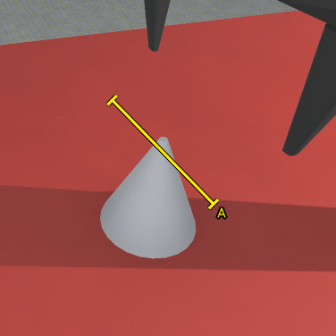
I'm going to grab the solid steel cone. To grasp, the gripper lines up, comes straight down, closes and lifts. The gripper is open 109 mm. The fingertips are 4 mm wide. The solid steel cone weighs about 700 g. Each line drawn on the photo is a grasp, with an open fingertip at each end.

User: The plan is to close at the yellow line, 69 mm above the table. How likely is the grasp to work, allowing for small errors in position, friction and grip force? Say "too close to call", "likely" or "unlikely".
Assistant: unlikely
